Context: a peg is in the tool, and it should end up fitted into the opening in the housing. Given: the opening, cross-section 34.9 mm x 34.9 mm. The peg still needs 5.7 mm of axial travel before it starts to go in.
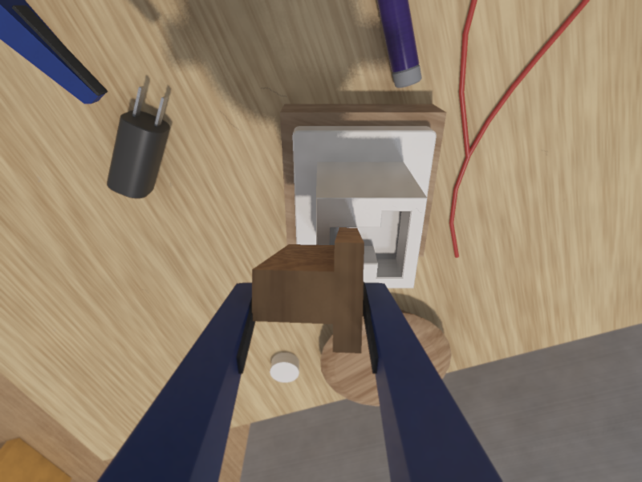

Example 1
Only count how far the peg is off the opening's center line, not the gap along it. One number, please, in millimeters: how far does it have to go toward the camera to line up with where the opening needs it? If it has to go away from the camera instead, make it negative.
+1.6 mm

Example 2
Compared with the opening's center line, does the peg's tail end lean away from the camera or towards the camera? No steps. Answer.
towards

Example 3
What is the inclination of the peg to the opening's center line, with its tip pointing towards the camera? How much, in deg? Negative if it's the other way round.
-24
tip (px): (322, 261)
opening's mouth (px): (368, 246)

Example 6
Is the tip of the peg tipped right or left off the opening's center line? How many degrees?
right, 1 degree

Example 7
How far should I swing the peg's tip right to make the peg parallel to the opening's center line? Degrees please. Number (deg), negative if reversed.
-1
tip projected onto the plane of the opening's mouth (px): (322, 254)
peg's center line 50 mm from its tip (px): (312, 285)

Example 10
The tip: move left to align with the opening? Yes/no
no
